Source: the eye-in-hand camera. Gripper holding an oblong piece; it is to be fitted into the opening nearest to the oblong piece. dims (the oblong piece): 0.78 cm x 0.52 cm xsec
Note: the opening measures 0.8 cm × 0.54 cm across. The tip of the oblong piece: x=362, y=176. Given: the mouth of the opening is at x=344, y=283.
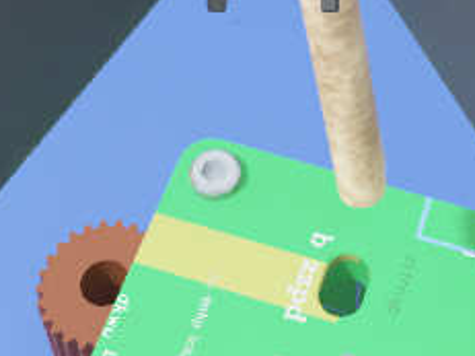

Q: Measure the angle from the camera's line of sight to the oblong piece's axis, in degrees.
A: 35°
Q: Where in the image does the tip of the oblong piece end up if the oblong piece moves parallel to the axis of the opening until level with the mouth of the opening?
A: x=360, y=288
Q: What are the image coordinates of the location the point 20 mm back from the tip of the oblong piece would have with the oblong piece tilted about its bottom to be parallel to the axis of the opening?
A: x=363, y=69
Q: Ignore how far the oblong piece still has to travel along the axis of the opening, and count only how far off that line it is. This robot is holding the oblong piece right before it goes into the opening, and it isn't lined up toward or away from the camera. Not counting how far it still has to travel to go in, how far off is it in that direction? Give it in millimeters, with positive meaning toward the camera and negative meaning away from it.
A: +0.6 mm
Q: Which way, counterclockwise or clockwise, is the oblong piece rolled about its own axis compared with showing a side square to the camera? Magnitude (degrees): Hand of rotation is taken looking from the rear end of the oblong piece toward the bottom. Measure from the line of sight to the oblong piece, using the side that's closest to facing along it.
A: clockwise, 9°
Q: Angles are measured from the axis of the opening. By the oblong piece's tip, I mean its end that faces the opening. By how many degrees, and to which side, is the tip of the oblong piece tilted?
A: 6° to the right
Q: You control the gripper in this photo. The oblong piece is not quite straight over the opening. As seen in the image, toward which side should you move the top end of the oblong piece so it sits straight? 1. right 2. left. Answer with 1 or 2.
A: 1
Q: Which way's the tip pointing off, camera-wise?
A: Toward the camera.
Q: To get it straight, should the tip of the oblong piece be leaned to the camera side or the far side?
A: Lean it 4° to the far side.
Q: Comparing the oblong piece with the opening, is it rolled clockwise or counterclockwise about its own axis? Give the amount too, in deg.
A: counterclockwise, 17°
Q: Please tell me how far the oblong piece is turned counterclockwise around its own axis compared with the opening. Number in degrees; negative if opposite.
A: +17
